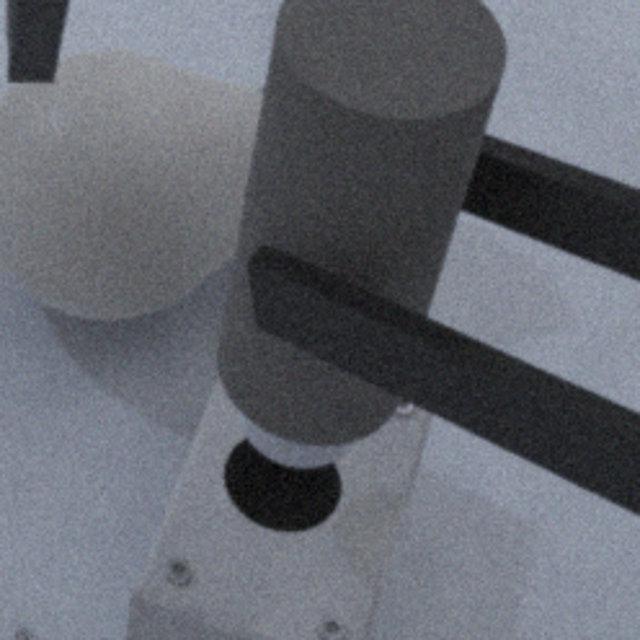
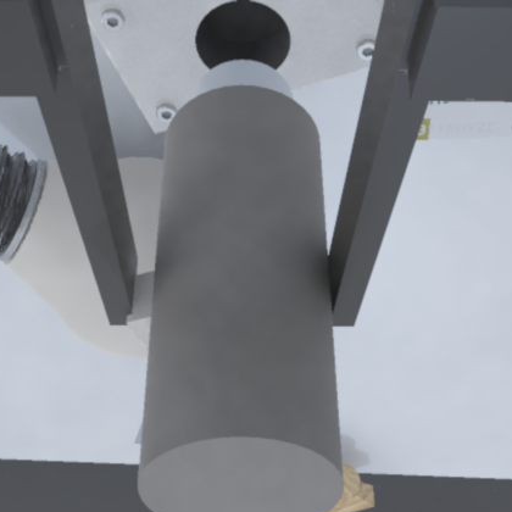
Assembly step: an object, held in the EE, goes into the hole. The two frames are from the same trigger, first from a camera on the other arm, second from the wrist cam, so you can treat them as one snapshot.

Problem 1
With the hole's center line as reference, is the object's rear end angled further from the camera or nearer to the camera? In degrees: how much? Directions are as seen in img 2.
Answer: 0°
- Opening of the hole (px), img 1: [282, 480]
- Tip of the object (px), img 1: [297, 418]
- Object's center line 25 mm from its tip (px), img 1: [321, 319]
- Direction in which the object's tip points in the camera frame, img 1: [0.00, 0.70, 0.72]
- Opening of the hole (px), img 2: [243, 42]
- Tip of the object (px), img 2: [242, 99]
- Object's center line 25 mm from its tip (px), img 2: [242, 194]
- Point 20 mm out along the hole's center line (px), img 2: [242, 107]
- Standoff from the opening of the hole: 17.6 mm
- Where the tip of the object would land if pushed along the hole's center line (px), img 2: [243, 42]
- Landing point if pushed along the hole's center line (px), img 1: [282, 480]
